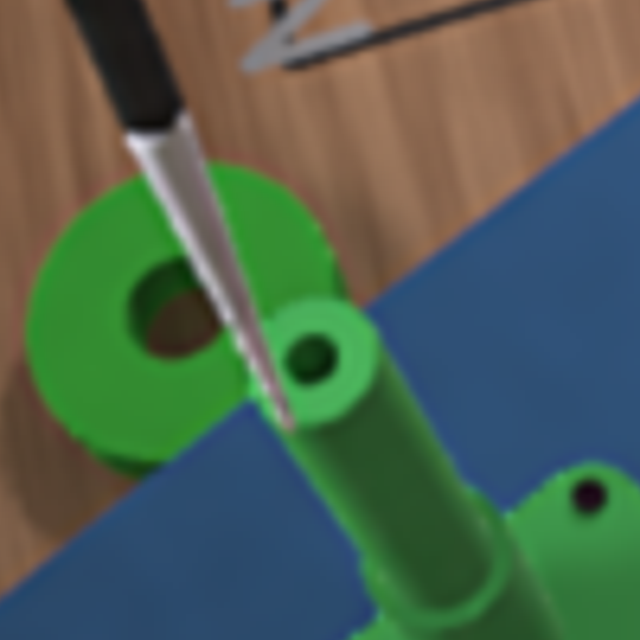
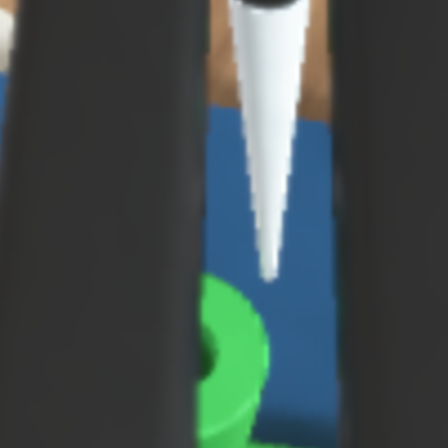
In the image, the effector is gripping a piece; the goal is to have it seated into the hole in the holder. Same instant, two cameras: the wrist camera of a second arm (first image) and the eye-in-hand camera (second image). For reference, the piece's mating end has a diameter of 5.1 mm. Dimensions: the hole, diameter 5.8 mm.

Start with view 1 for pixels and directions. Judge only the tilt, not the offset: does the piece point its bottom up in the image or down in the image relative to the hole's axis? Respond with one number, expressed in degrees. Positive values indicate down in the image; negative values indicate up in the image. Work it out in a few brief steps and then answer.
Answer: Bottom at (290, 426)
50 mm back along its center line: (165, 141)
If it were straight, that would be at (128, 185)
The difference has a component of 44.4 px up in the image
At about 11.38 px/mm, that's 44.4 / 11.38 = 3.9 mm
Its top leans asin(3.9 / 50) = 4° that way, so its bottom points down in the image
Final answer: 4
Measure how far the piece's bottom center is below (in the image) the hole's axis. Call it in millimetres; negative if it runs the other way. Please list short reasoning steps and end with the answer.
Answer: Bottom at (290, 426), hole at (311, 359)
Gap along the axis ≈ 3.1 mm
Pushed straight in, it lands at (299, 439)
Its miss has a component of 80.2 px down in the image
Scale that way ≈ 9.79 px/mm
Offset = 80.2 / 9.79 = 8.2 mm
Final answer: 8.2
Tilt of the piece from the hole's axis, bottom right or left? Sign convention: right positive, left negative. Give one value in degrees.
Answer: -3
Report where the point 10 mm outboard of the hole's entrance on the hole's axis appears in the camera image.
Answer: (284, 316)
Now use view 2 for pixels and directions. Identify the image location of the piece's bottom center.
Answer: (268, 274)
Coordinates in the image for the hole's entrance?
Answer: (180, 351)
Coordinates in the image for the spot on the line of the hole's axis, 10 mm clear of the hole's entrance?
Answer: (189, 306)
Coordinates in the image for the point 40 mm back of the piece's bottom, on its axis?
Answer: (268, 65)
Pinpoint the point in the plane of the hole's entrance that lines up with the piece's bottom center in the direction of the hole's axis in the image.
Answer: (265, 288)
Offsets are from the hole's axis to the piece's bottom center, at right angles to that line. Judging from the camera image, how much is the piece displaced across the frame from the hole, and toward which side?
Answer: 5.1 mm toward the right
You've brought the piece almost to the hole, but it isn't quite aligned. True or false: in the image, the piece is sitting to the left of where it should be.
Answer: False
